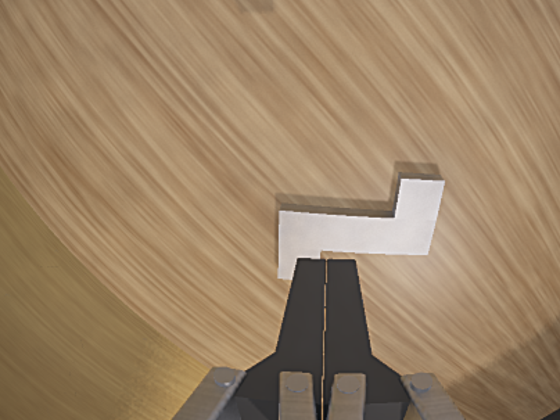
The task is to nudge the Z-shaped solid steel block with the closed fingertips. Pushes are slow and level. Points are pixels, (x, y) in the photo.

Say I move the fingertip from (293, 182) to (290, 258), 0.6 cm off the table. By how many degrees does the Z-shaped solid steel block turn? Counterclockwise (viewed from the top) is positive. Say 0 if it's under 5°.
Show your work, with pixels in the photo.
In the photo, it goes mostly down.
The center of mass is at (356, 230).
The push's line passes left of the center of mass.
Pushing down, left of the center of mass, turns it counterclockwise.
Answer: 38
